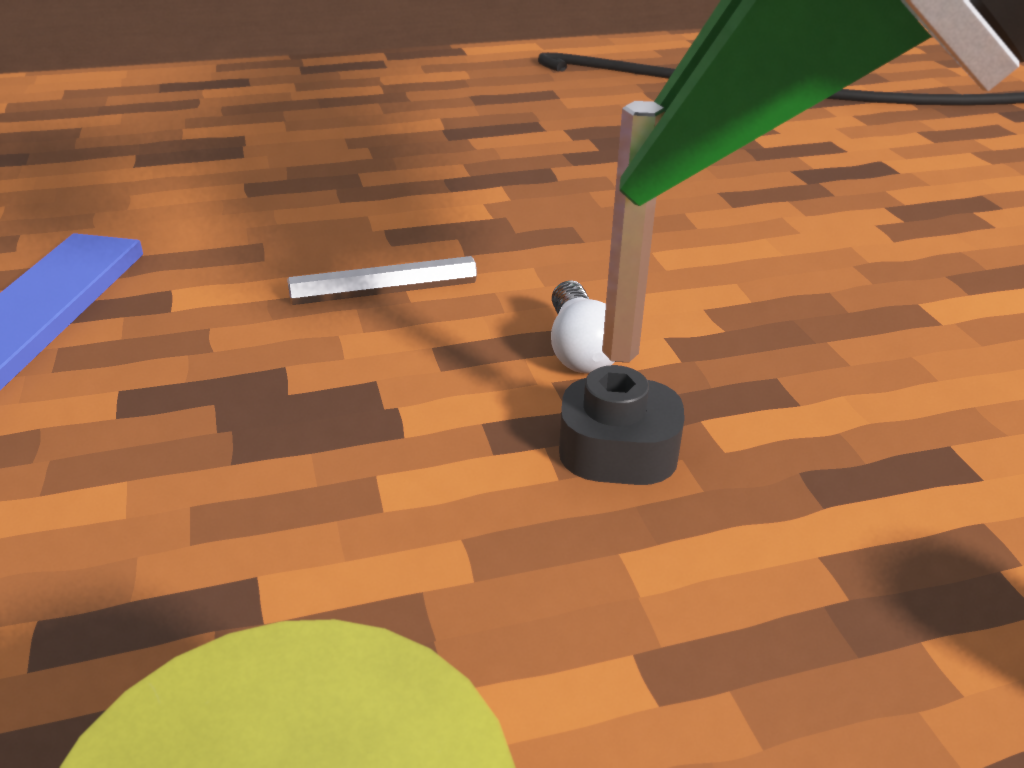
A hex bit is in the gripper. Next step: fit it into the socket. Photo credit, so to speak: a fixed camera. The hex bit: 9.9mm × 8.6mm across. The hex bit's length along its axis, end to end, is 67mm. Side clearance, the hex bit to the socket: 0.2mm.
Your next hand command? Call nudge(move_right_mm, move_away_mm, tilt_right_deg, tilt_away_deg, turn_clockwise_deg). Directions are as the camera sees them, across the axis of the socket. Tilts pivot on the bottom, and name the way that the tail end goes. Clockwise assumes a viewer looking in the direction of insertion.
nudge(0.0, 0.0, 0, 0, 0)
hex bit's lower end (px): (620, 354)
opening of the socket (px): (617, 382)
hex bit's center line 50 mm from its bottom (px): (637, 179)
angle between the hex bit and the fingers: 40°
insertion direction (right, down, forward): [-0.02, 0.81, 0.59]
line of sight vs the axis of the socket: 54°
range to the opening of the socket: 25.6 cm
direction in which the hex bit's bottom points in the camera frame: [-0.01, 0.81, 0.59]
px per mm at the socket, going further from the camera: 2.1
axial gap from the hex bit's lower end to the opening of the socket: 0.009 m
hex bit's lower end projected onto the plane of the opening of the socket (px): (617, 382)
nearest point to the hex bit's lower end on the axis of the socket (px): (620, 354)
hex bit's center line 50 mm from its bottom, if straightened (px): (637, 179)
